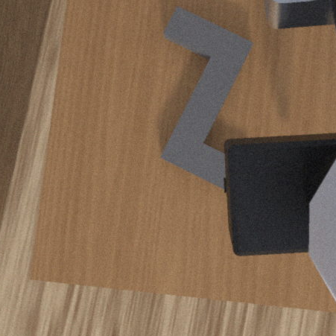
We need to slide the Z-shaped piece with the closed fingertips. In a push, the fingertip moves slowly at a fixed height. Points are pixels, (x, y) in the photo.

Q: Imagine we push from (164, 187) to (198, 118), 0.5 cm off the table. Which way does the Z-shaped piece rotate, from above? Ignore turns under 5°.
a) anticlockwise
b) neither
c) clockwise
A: b

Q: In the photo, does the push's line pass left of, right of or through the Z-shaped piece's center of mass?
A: Through it

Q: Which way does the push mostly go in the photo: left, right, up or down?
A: up
